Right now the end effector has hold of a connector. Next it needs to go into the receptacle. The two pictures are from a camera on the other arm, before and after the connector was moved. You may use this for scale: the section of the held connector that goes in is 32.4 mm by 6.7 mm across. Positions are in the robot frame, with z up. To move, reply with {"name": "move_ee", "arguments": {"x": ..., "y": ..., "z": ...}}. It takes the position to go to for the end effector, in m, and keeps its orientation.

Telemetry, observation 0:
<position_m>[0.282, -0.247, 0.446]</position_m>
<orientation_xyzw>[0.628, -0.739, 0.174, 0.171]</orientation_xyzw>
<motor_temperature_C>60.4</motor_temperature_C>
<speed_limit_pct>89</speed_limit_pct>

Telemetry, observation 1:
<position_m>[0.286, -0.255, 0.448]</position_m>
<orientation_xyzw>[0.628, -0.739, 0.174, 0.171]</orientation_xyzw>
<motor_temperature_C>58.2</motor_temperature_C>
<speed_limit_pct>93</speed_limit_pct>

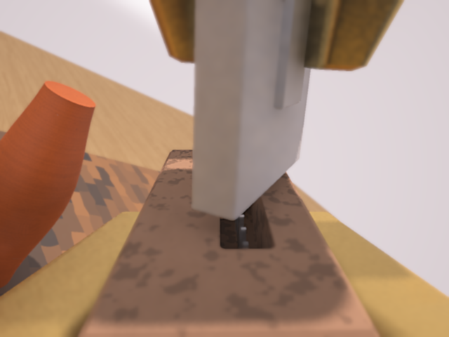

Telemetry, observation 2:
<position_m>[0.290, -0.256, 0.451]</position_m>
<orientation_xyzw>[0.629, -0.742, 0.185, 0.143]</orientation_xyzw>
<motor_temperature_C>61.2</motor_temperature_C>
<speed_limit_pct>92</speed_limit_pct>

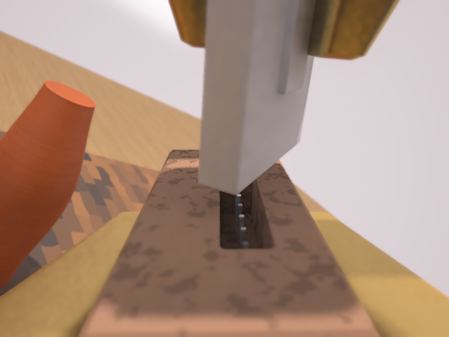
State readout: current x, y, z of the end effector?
[0.290, -0.256, 0.451]
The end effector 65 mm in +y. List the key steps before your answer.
Now at [0.290, -0.256, 0.451]
Move by [0.000, 0.065, 0.000]
x: 0.290 + 0.000 = 0.290
y: -0.256 + 0.065 = -0.191
z: 0.451 + 0.000 = 0.451
=> {"name": "move_ee", "arguments": {"x": 0.290, "y": -0.191, "z": 0.451}}
